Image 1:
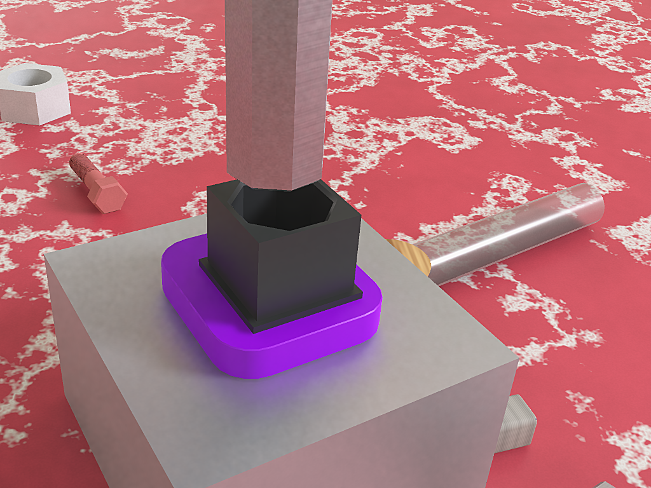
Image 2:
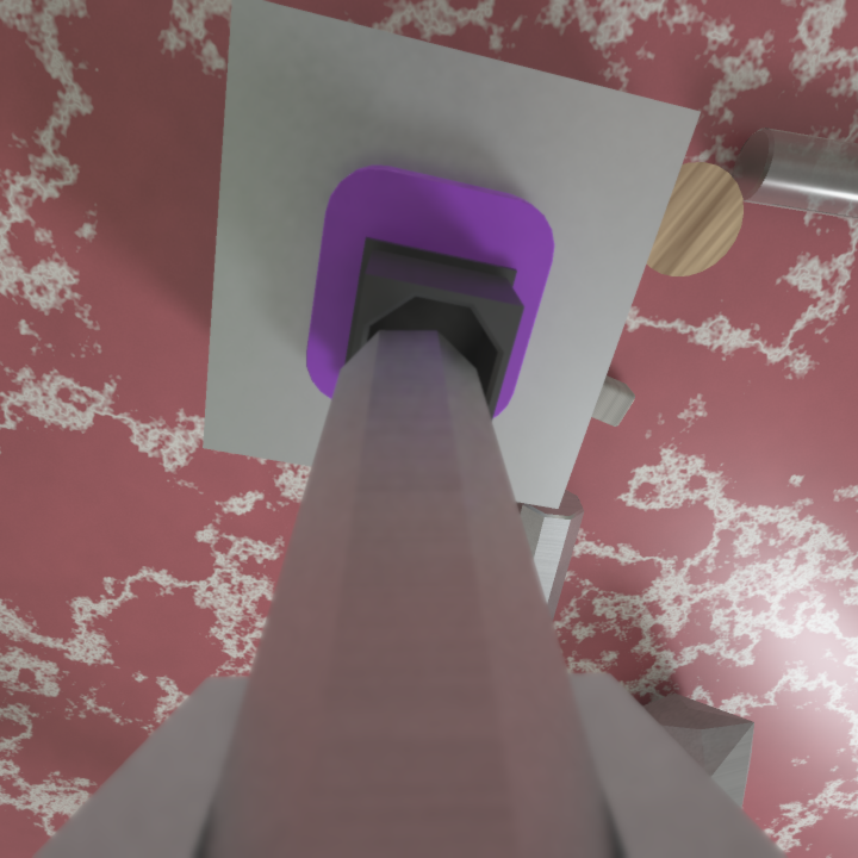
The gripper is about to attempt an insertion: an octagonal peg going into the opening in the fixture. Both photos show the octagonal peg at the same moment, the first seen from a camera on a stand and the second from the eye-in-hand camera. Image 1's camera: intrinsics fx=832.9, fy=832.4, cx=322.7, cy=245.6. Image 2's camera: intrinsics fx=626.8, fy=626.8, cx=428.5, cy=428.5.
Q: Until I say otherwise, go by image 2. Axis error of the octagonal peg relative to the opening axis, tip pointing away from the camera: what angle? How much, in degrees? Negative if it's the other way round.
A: 1

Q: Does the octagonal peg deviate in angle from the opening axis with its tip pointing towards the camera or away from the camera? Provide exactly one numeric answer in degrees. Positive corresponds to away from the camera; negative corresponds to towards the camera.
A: 1

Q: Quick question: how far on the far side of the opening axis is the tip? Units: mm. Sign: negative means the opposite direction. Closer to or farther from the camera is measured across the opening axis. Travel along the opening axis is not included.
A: 1
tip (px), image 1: [275, 169]
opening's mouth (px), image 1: [282, 200]
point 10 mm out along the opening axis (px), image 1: [284, 168]
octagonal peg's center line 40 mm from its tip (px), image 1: [279, 21]
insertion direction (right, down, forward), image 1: [-0.07, 0.82, 0.56]
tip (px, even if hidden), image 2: [408, 393]
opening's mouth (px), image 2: [428, 366]
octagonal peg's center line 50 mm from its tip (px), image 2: [409, 552]
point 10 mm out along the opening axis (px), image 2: [430, 384]
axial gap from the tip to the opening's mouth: 12 mm
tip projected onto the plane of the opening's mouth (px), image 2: [408, 371]
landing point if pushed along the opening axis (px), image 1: [274, 206]

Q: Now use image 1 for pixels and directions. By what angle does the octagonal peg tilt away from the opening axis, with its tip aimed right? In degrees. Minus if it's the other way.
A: 1

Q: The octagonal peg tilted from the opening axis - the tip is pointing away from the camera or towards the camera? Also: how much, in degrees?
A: towards, 1°
